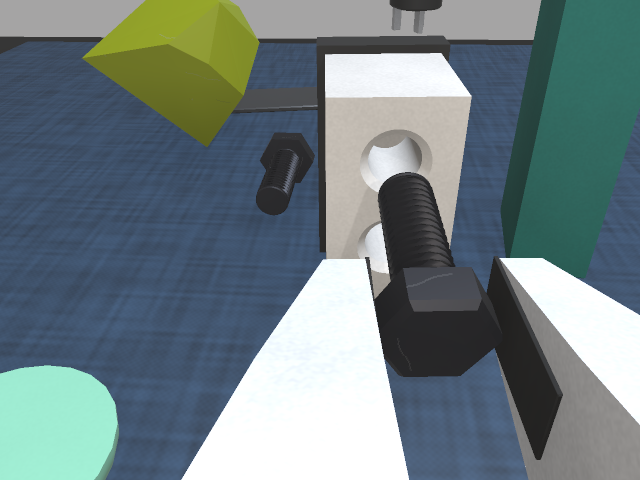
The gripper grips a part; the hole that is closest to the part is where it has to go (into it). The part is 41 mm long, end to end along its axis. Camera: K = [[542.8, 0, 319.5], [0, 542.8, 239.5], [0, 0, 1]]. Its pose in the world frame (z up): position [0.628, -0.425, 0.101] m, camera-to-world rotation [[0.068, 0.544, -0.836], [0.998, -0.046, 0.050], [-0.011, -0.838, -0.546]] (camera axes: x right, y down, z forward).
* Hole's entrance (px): (396, 163)
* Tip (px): (404, 193)
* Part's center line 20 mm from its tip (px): (418, 256)
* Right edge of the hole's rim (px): (422, 156)
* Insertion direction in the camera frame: [0.01, -0.55, 0.84]
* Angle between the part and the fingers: 8°
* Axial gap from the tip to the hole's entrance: 9 mm
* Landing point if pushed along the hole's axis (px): (399, 174)

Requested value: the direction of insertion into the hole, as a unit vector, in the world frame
[-1.00, 0.07, 0.00]

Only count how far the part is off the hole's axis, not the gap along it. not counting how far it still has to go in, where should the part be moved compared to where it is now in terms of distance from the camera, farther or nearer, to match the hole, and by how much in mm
nearer, 3 mm

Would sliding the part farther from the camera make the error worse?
Yes

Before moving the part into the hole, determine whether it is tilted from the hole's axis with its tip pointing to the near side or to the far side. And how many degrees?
Near side, 7°

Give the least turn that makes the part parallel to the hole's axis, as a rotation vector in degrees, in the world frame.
[-1, -7, -1]

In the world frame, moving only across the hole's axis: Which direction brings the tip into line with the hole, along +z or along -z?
+z

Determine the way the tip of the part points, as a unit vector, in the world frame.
[-0.99, 0.06, 0.13]
